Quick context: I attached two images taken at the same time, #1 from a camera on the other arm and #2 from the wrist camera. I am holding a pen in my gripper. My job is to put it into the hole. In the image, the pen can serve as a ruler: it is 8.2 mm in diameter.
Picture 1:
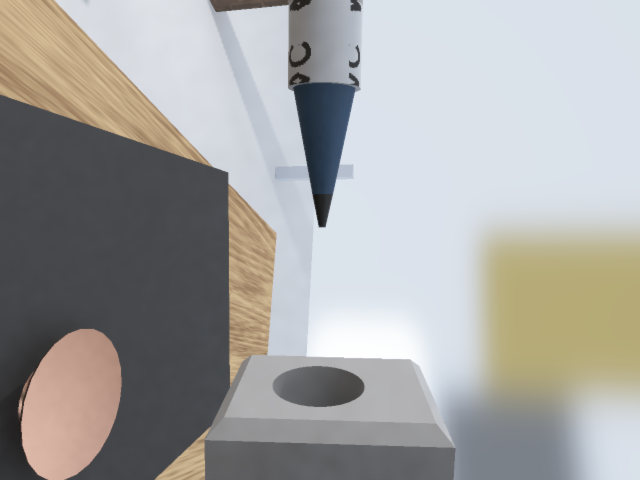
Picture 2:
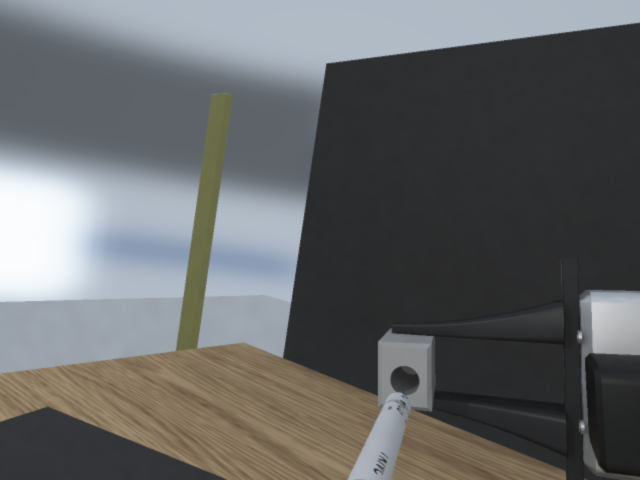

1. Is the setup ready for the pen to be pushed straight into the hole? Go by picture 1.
Yes. It's lined up and straight, so guide it straight in.
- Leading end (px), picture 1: [322, 227]
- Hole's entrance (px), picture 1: [318, 384]
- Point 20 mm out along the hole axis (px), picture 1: [321, 227]
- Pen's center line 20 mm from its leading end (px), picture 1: [324, 50]
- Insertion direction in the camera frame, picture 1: [-0.02, 0.99, 0.14]
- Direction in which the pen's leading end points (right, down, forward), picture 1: [-0.02, 0.99, 0.14]
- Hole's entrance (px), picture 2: [404, 380]
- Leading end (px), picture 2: [402, 392]
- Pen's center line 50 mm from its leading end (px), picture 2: [384, 441]
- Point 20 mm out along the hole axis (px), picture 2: [399, 393]
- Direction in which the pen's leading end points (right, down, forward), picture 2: [0.26, 0.06, 0.96]
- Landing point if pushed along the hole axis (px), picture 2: [407, 380]
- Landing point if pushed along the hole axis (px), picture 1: [319, 388]
